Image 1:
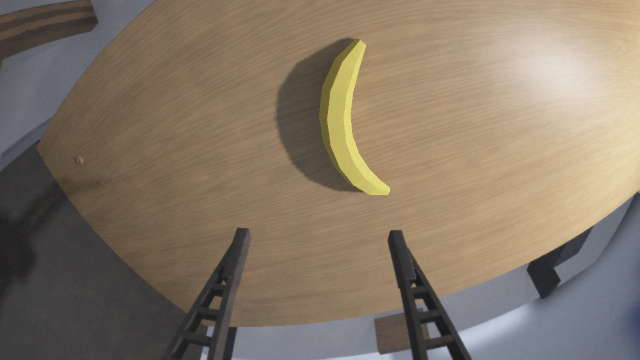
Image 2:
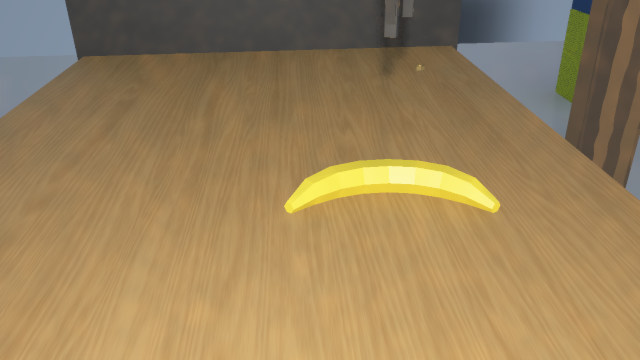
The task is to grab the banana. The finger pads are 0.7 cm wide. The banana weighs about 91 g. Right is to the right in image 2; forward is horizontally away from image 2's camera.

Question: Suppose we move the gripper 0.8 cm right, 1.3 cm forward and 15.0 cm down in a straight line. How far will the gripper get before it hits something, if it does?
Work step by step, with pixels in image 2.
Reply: Path of the gripper's tip: [400, 25] to [398, 176]
Height above the table: 14.8 cm to -0.2 cm
After 12.8 cm, a finger hits the banana at [386, 173].
Answer: About 12.8 cm
